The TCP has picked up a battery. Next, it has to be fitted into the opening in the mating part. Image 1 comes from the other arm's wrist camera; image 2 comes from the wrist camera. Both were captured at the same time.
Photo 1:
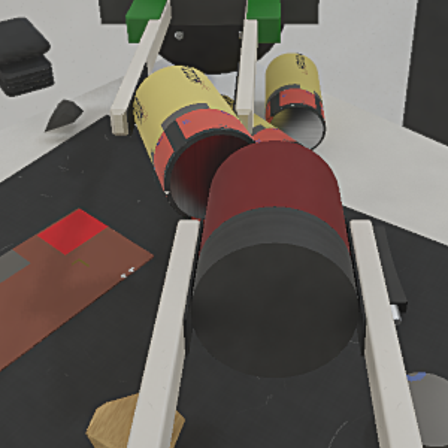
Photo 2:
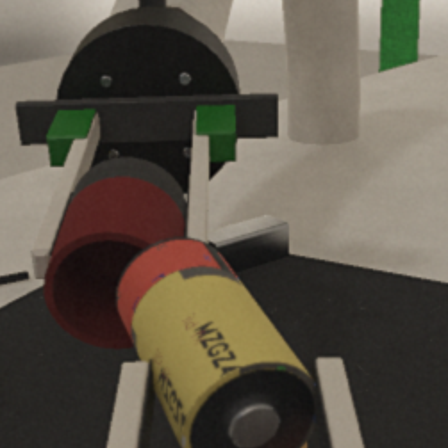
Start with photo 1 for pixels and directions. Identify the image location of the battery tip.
(216, 178)
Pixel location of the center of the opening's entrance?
(274, 199)
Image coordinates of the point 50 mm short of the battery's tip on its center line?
(181, 116)
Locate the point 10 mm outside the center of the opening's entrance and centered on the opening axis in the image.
(274, 182)
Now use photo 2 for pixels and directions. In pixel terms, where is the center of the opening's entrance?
(112, 292)
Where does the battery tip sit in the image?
(172, 288)
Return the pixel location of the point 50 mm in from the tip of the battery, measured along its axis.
(235, 394)
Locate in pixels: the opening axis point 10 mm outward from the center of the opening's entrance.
(108, 311)
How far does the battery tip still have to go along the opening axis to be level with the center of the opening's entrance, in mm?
5 mm
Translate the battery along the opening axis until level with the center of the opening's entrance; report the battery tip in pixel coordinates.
(173, 278)
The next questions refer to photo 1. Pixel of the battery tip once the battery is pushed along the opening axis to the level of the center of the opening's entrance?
(215, 187)
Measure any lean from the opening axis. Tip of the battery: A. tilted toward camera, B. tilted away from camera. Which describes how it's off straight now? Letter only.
A
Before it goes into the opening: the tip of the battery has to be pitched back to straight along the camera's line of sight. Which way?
Away from the lens
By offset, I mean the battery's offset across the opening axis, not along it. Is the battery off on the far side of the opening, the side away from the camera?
No
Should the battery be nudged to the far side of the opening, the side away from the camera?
Yes
